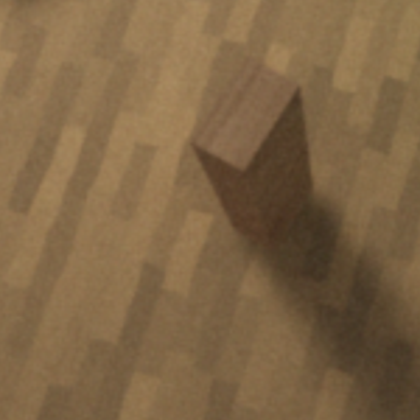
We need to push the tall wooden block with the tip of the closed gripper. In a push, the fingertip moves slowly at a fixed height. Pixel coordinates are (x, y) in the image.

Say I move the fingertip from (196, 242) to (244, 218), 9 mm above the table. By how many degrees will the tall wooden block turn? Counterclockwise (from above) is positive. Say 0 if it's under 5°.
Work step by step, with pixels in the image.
In the image, it goes mostly right.
The center of mass is at (262, 169). Projected to the push's height, it's at (272, 204).
The push's line passes through the center of mass.
Pushing right, through the center of mass, slides it with almost no turn.
Answer: 0
